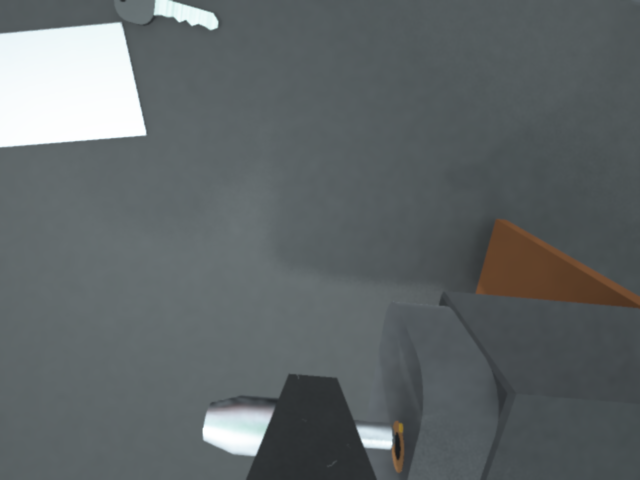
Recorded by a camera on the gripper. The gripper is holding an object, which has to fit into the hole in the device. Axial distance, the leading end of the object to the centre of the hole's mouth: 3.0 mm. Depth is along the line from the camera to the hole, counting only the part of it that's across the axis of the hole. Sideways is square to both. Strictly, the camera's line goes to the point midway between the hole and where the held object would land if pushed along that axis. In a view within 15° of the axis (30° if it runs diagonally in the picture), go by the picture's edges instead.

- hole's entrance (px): (397, 446)
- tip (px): (392, 436)
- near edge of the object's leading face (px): (394, 436)
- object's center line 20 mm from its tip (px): (306, 429)
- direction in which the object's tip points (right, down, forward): [1.00, 0.09, 0.02]
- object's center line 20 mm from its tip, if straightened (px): (306, 429)
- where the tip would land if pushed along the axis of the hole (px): (405, 437)
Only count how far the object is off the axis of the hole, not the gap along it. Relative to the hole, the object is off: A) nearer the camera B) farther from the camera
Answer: A
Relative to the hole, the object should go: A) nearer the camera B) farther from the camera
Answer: B
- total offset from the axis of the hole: 7.7 mm
